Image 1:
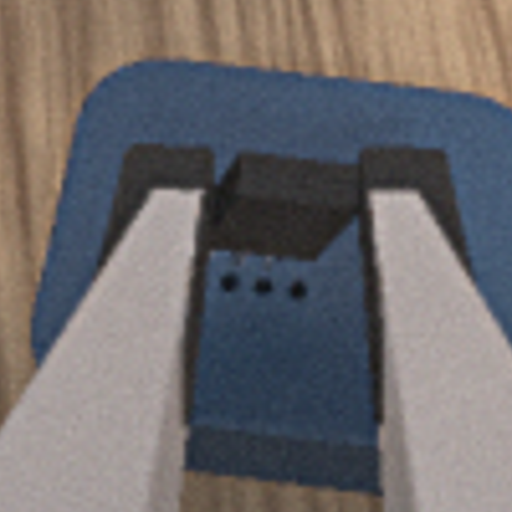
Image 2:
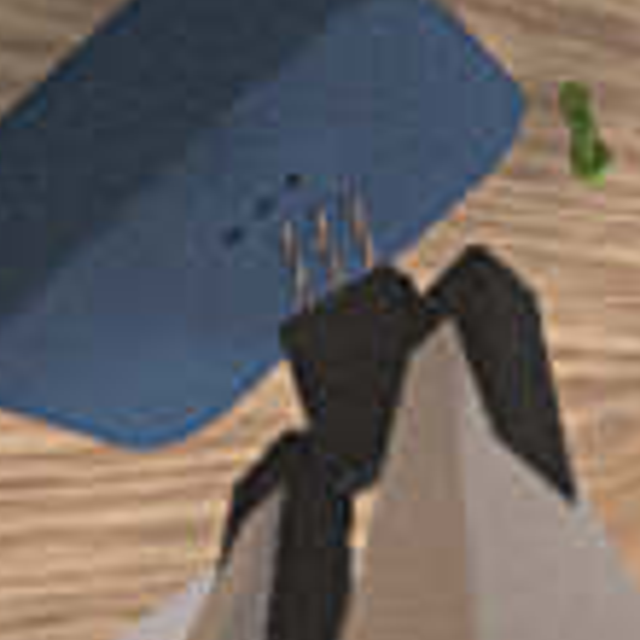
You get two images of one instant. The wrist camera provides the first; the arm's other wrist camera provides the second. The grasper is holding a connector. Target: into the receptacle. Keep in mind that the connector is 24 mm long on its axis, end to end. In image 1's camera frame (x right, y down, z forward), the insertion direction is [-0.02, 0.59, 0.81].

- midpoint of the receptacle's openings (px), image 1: [263, 285]
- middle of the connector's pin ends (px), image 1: [235, 261]
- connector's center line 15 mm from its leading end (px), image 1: [274, 213]
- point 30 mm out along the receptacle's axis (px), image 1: [261, 150]
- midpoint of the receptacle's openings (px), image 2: [265, 208]
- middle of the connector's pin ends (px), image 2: [313, 210]
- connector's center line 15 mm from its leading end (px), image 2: [364, 362]
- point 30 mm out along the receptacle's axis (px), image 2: [463, 471]
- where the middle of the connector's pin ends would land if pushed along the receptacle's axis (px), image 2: [296, 187]
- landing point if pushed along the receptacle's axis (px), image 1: [235, 273]

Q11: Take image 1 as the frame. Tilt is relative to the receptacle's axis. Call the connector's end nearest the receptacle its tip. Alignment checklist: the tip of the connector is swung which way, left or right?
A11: left

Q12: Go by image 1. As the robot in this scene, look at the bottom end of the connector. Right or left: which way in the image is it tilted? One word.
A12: left

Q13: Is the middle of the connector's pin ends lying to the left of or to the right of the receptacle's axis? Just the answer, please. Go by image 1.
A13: left

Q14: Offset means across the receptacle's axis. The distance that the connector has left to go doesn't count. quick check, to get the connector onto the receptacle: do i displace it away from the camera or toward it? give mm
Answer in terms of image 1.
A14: toward the camera, 1.5 mm

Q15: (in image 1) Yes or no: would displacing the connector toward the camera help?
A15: Yes

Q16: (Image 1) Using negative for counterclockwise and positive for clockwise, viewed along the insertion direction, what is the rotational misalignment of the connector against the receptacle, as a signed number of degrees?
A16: -7°

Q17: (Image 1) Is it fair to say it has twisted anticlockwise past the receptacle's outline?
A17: Yes

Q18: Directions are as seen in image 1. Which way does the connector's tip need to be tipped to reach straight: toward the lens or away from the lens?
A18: Toward the lens, by 6°.

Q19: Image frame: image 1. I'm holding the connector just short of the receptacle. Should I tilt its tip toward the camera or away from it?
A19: Toward the camera.

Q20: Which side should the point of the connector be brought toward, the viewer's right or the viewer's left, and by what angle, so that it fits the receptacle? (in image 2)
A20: The viewer's left, 17°

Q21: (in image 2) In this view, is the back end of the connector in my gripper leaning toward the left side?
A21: Yes
